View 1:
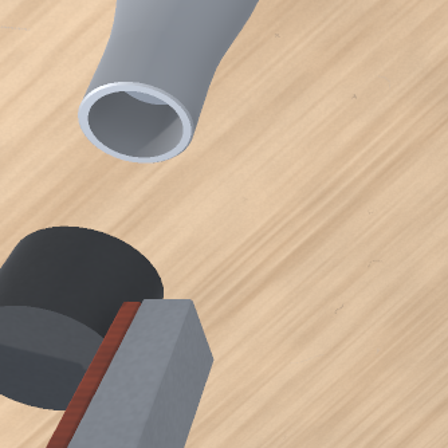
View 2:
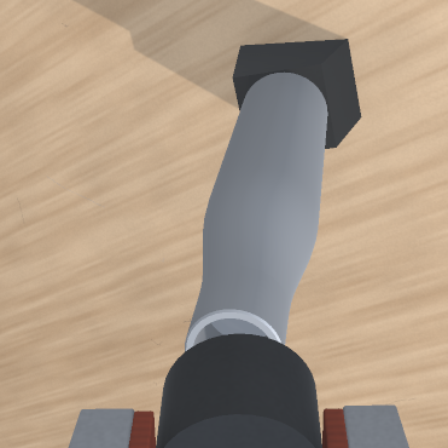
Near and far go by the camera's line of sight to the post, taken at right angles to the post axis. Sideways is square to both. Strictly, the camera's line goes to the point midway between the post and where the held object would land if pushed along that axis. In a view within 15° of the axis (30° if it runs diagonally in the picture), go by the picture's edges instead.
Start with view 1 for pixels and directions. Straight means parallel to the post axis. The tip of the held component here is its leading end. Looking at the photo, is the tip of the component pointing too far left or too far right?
It's pointing too far right.
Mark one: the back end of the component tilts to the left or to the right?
left
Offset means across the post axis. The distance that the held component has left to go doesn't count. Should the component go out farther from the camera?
No
